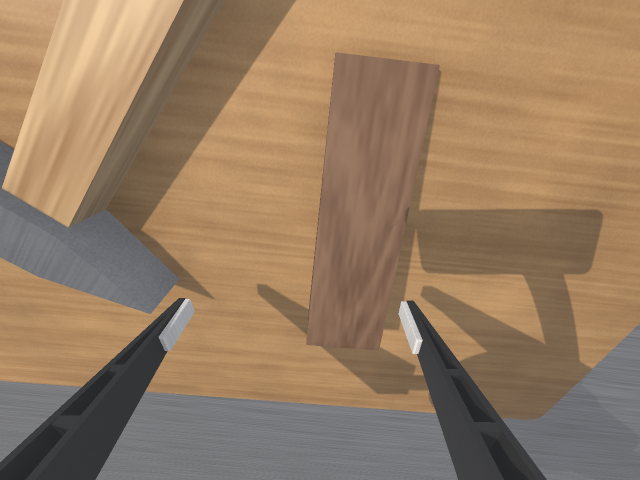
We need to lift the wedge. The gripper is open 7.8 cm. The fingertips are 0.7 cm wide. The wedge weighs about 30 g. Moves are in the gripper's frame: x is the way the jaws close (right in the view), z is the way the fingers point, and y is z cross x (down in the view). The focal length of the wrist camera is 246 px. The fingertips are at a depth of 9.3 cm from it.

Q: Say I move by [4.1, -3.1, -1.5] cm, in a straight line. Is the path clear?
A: Yes.

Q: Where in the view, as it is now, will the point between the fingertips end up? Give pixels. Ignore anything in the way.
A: [440, 261]

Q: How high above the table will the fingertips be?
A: 4.4 cm
